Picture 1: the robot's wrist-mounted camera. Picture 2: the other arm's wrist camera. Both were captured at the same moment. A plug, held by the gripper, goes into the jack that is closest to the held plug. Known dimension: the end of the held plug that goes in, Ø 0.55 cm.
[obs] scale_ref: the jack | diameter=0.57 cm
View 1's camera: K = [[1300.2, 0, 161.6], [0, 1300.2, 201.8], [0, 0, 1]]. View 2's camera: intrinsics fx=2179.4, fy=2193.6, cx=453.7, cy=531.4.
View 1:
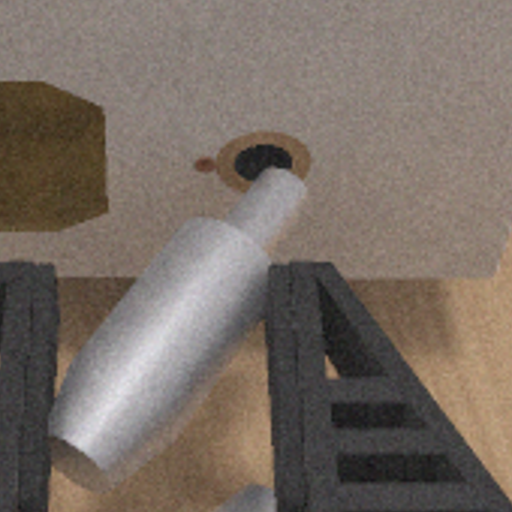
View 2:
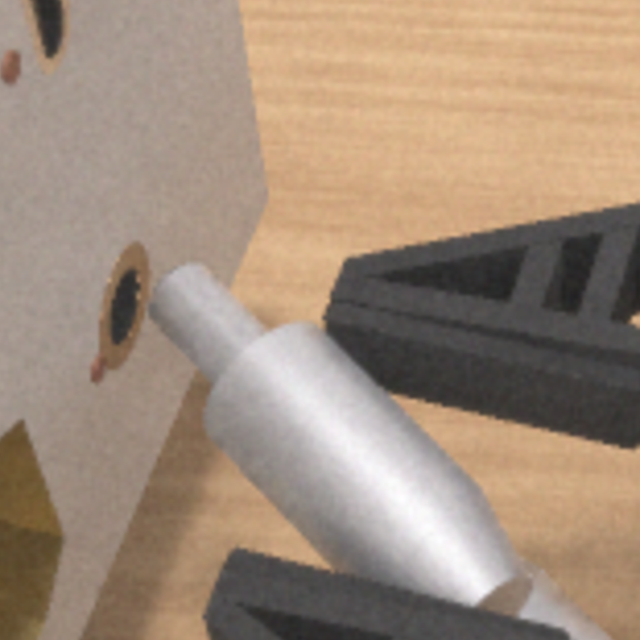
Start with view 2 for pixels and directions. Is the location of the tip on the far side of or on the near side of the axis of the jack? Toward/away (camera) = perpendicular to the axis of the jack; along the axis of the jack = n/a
far side
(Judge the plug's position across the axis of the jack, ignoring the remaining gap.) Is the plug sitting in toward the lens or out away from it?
out
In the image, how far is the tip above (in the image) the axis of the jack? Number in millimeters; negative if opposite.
2
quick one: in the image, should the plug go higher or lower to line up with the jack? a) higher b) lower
b
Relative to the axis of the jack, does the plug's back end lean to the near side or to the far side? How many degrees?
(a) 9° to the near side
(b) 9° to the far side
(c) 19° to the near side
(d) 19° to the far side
c
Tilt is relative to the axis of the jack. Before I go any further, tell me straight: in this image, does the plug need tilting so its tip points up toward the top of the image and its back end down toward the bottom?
No
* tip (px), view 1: (288, 184)
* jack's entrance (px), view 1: (263, 163)
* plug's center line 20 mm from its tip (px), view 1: (175, 332)
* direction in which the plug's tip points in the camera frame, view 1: [0.55, -0.65, 0.52]
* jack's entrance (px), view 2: (124, 306)
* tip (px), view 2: (172, 287)
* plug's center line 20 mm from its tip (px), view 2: (346, 466)
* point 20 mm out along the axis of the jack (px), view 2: (389, 367)
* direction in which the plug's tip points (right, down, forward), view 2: [-0.65, -0.65, 0.39]
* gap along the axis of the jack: 3 mm
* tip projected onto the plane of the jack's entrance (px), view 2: (134, 278)
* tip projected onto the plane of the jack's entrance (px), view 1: (286, 161)
